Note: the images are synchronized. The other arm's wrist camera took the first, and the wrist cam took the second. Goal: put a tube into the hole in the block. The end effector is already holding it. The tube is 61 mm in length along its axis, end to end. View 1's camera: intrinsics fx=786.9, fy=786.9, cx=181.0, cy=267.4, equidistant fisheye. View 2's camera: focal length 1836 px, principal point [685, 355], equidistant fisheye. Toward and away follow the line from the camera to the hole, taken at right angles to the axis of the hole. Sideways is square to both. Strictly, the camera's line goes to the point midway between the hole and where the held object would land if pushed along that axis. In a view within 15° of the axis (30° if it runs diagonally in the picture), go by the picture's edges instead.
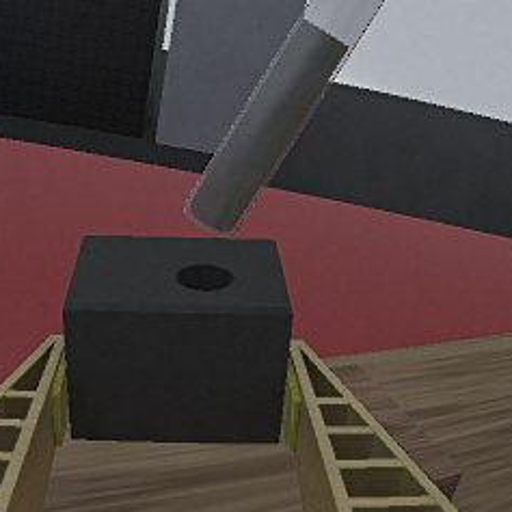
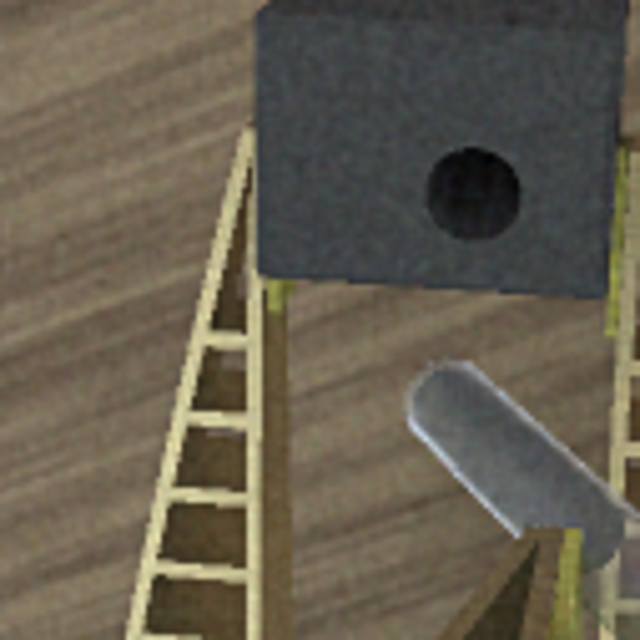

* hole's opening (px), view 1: [204, 277]
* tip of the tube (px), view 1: [206, 223]
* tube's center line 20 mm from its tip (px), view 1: [275, 113]
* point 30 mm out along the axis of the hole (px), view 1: [211, 117]
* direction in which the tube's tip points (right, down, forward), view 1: [-0.50, 0.79, 0.36]
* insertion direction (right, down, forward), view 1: [-0.02, 0.90, 0.45]
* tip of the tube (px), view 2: [442, 397]
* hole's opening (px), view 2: [473, 195]
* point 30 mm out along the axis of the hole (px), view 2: [436, 290]
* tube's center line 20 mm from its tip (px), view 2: [520, 472]
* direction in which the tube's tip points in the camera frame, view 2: [-0.47, -0.33, 0.82]
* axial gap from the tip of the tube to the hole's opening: 17.7 mm
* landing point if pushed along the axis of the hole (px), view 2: [463, 334]
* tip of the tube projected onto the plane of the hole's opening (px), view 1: [202, 322]
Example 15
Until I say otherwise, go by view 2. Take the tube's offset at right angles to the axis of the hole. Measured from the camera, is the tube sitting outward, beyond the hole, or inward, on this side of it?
Outward
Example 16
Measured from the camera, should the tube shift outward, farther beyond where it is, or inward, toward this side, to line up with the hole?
Inward
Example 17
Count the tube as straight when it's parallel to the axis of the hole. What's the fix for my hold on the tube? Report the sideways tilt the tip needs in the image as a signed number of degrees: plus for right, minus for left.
26.7°
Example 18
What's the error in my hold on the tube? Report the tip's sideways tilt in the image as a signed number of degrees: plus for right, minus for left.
-26.7°
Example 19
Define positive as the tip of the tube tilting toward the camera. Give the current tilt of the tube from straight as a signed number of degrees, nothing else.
-11.0
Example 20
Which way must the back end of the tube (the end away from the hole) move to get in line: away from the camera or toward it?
Away from the camera
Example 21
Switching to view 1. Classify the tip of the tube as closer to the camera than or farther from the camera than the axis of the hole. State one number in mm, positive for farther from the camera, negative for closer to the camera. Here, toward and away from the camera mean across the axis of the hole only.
-16.2
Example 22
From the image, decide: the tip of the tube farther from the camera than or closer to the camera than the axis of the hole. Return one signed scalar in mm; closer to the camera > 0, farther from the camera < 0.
16.2
